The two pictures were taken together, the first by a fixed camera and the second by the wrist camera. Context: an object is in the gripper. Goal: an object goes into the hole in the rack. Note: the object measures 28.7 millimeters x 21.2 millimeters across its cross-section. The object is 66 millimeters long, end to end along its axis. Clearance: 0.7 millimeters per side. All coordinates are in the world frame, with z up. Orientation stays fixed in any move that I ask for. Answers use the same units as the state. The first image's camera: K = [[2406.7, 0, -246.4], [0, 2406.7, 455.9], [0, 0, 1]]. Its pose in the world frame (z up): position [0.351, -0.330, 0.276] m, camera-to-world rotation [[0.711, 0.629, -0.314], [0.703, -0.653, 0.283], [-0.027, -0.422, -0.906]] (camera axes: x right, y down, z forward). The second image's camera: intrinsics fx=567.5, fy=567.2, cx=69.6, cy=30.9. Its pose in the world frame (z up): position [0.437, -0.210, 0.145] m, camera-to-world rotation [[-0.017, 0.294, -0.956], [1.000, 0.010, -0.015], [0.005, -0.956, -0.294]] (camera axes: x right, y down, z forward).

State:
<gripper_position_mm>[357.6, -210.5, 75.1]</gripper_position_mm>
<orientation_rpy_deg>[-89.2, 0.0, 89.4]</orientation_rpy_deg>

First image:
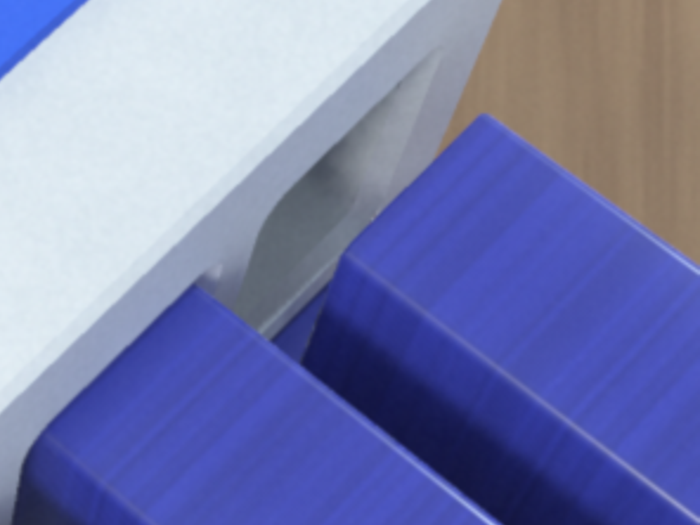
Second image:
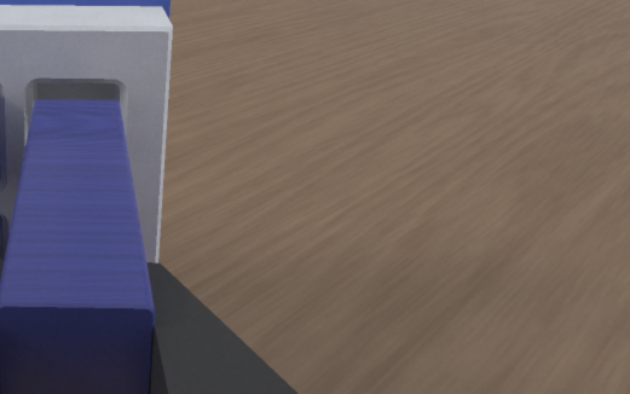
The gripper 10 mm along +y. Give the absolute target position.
[357.6, -200.5, 75.1]
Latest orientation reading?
[-89.2, 0.0, 89.4]
